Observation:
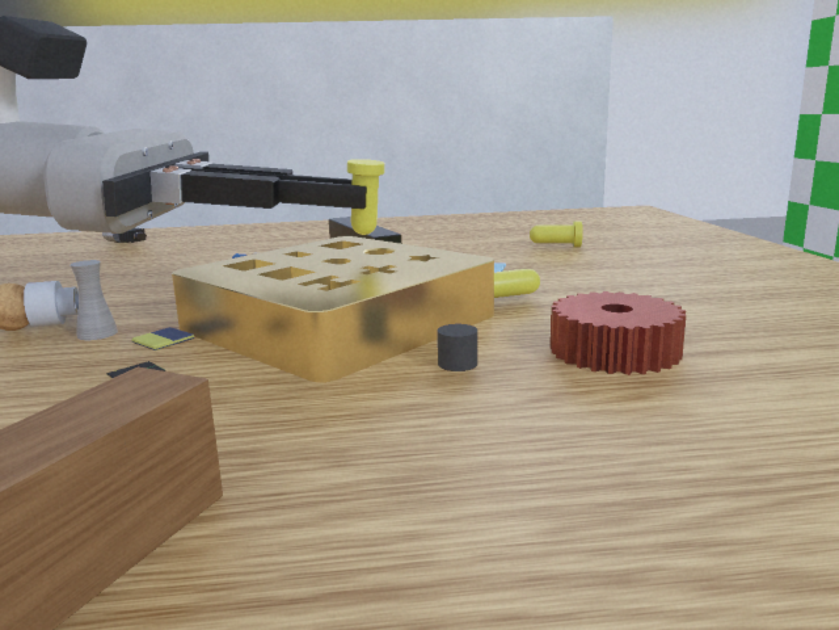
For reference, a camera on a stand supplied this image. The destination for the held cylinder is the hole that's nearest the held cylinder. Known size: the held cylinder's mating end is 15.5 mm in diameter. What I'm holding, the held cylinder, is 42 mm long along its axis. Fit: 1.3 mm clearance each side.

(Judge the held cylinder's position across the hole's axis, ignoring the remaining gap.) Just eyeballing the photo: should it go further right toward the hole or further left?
It should go further right.
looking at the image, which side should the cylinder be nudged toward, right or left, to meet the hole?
right
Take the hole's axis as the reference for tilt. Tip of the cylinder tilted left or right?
Left
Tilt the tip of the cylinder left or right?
Right
